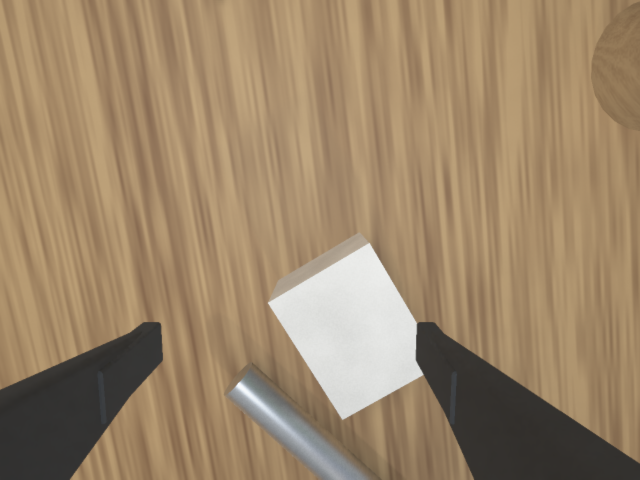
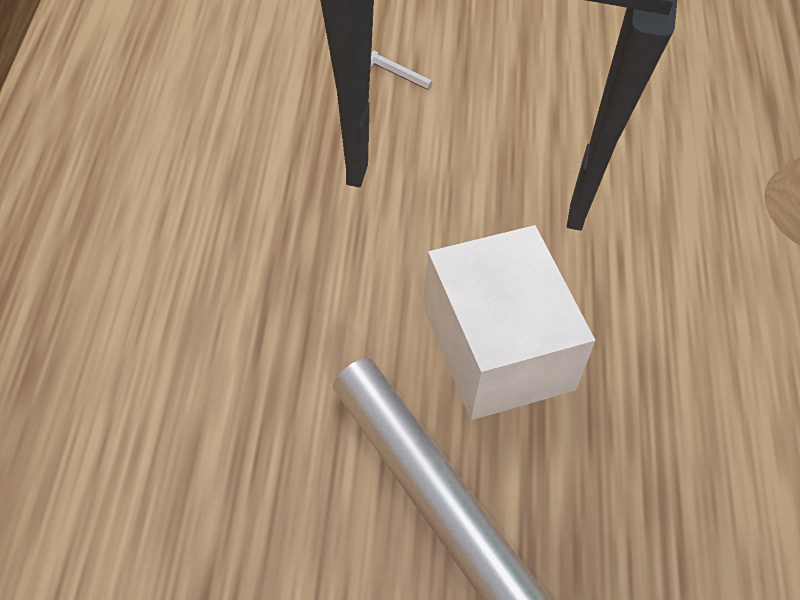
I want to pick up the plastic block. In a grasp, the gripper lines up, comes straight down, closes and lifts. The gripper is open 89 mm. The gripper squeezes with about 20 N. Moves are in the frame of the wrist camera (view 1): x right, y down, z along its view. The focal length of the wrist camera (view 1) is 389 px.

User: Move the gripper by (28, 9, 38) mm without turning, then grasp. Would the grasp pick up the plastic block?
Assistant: No.
